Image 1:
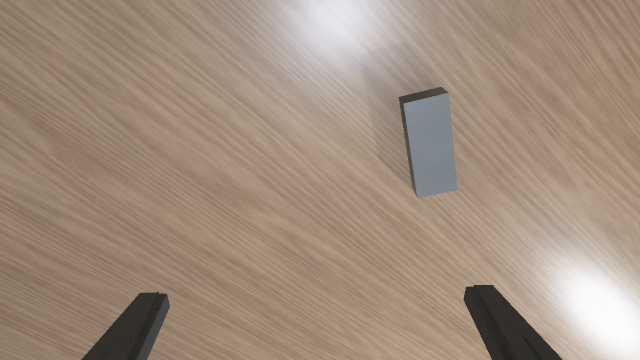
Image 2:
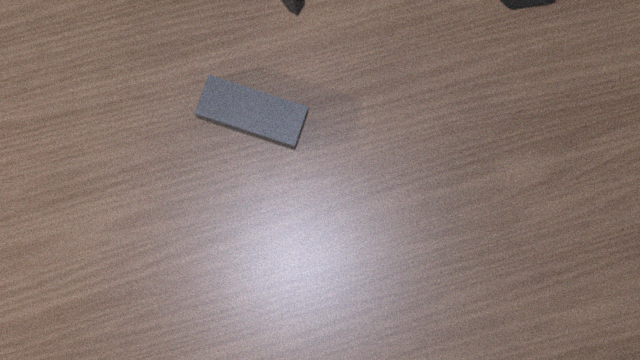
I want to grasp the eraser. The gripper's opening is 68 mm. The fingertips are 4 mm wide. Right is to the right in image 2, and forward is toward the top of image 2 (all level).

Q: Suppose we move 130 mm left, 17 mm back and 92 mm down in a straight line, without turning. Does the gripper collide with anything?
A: No.
